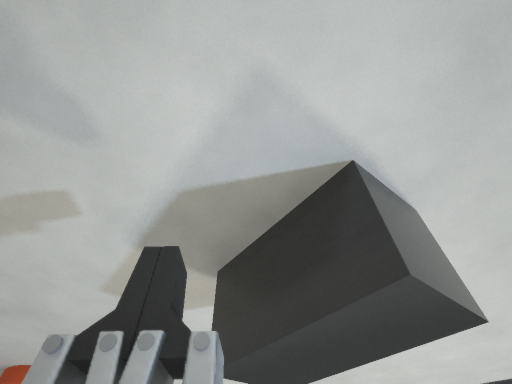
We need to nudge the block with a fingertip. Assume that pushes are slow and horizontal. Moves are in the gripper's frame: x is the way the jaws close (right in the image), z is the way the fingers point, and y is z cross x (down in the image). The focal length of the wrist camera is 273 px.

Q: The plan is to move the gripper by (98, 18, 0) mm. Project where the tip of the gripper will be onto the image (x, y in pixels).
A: (397, 280)

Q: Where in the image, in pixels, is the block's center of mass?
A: (315, 289)

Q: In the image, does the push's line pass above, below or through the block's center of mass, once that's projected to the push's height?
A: Above it

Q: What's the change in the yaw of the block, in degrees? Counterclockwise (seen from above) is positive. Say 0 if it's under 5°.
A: -32

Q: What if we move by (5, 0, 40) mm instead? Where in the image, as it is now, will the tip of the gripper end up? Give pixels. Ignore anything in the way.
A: (194, 194)

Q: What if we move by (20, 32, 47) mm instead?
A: (229, 226)

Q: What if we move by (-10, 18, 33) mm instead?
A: (170, 227)

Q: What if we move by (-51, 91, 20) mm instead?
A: (126, 317)

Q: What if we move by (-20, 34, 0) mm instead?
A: (140, 303)

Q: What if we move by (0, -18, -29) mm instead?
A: (130, 310)
